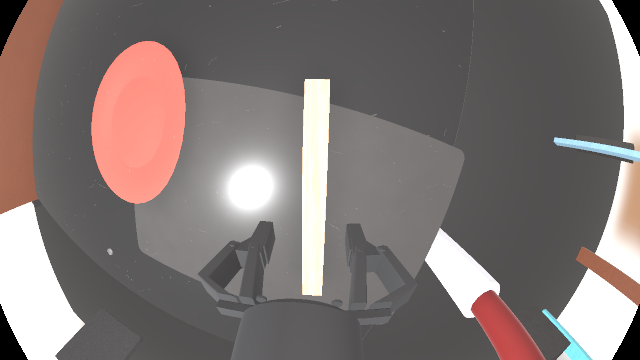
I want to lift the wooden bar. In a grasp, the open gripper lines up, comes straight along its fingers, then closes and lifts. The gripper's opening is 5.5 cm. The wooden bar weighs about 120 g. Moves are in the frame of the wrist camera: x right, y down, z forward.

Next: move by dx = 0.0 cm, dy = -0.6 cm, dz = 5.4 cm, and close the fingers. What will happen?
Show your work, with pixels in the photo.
Open fingertips: (285, 212) and (339, 213)
Their height above the table: 3.9 cm
Way in: clear.
Between the pads: nothing. They close 0.6 cm short of it.
Answer: The fingers miss it, and close on air.

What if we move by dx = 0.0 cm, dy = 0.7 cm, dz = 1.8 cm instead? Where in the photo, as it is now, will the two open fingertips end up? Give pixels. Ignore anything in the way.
(278, 233) and (342, 235)

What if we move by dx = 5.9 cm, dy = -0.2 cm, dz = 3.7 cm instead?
(345, 219) and (400, 218)
